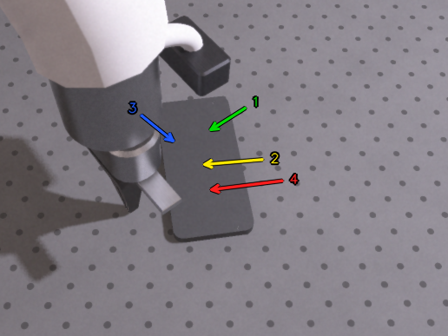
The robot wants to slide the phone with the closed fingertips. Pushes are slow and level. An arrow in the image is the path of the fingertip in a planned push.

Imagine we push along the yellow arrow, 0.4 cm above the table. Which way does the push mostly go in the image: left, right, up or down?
left

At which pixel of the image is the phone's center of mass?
(202, 164)

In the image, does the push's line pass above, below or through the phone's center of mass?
Through it

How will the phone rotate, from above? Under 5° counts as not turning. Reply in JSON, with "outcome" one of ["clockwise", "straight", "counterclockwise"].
{"outcome": "straight"}
